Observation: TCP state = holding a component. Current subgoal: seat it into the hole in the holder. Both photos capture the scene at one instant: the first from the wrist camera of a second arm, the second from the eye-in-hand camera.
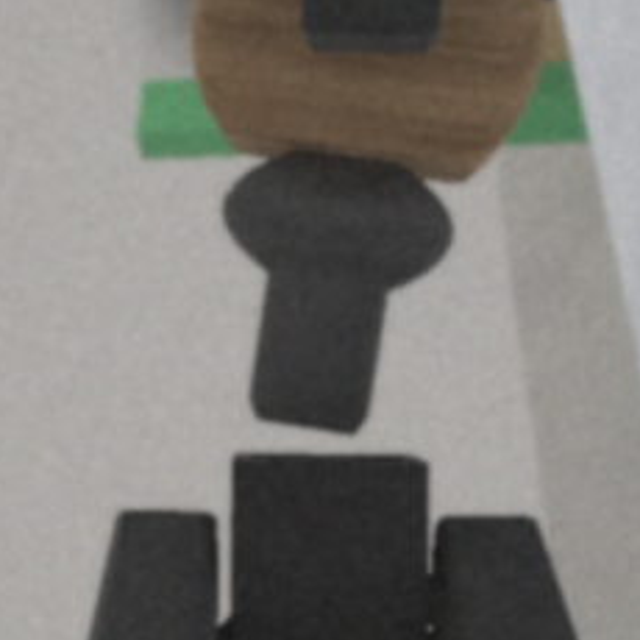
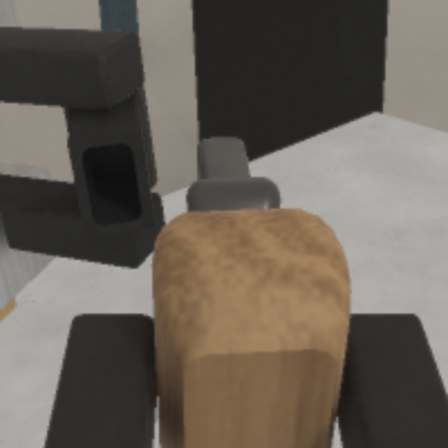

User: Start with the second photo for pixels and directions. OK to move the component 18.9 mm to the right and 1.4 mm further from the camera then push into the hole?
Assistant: Not yet. That move goes the wrong way. Swing the component's tail end 3 degrees to the right and 8 degrees nearer to the camera, pivoting on its tip. Twist it 5 degrees anticlockwise, as seen from its tail end. Move the component 18.9 mm to the left and 1.4 mm further from the camera. Then guide it straight in.

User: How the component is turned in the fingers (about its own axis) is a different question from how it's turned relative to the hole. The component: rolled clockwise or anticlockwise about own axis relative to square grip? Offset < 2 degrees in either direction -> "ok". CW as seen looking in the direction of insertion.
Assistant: ok

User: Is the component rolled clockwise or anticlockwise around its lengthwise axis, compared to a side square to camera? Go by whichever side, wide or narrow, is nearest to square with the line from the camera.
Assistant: Clockwise
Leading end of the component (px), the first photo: [306, 426]
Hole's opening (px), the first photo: [327, 457]
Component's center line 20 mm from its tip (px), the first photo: [332, 261]
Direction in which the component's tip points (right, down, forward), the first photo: [-0.15, 0.99, 0.04]
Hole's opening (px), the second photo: [112, 185]
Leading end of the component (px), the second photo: [219, 167]
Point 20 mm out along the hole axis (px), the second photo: [113, 242]
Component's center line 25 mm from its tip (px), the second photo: [232, 260]
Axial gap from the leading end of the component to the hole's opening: 2.3 mm
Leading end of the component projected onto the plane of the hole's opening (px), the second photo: [217, 162]
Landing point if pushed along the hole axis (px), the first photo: [306, 445]

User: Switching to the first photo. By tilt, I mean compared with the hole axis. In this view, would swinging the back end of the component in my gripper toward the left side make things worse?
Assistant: No
